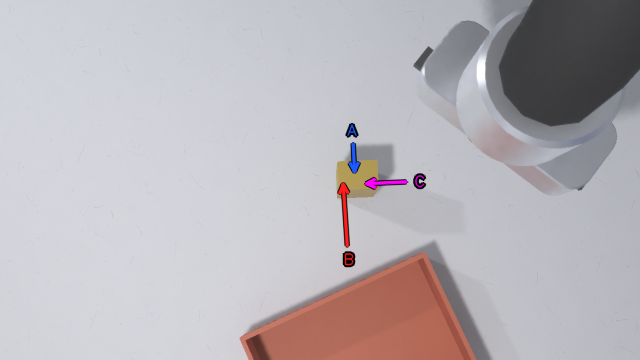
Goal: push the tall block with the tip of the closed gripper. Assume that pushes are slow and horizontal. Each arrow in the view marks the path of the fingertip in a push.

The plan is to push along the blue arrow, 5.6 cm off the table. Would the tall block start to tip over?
Yes
